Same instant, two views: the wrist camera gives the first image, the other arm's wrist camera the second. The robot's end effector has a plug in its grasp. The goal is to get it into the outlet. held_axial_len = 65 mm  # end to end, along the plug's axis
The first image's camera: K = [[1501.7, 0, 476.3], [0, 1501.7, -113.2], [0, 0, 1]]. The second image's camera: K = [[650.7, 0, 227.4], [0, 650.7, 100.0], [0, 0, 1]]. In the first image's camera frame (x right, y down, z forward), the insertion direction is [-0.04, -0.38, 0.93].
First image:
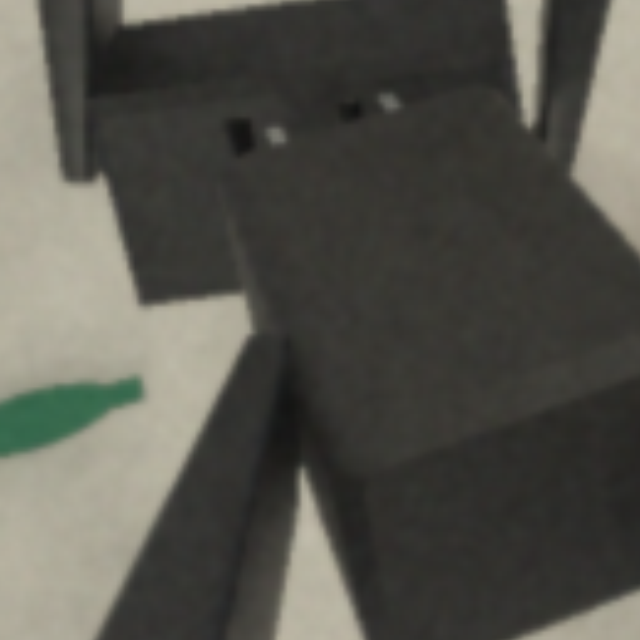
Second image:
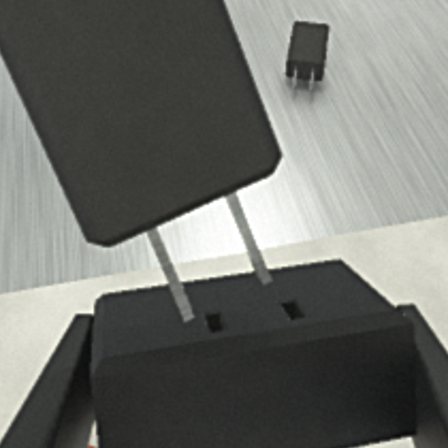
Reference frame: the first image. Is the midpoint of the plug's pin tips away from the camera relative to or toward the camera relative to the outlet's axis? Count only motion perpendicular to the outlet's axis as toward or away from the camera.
toward
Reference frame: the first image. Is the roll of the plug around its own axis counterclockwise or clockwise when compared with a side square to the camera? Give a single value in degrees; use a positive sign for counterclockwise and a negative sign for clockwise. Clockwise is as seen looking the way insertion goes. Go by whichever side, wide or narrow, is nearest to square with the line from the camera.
-16
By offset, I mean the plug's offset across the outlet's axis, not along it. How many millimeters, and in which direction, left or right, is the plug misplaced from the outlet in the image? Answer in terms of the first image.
4 mm, right
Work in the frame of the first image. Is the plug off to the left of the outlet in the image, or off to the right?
It's off to the right.
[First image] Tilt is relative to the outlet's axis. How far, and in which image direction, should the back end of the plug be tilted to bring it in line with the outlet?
16° to the left
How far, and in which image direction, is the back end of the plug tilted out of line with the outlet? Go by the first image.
16° to the right
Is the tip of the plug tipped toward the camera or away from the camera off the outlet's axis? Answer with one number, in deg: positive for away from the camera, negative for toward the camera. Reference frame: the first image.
8
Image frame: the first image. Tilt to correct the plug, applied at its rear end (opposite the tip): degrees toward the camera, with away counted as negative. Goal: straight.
-8°
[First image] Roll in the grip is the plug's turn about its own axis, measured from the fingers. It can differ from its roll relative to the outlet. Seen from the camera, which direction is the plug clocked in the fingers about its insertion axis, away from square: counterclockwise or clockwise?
counterclockwise
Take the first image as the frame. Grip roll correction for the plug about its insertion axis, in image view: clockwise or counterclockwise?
clockwise
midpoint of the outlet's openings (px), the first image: (299, 140)
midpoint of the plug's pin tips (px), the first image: (333, 136)
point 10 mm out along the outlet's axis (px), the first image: (293, 189)
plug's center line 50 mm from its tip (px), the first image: (484, 395)
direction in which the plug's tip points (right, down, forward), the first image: [-0.33, -0.26, 0.91]
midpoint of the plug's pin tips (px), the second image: (225, 294)
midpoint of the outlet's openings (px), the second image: (254, 314)
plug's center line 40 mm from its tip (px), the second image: (124, 51)
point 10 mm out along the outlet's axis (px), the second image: (249, 253)
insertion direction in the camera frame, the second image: [0.08, 0.99, 0.09]
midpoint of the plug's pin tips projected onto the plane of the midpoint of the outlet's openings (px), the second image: (228, 327)
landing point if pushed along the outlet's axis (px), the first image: (335, 111)
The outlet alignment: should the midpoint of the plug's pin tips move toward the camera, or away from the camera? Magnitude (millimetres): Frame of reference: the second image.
away, 4 mm
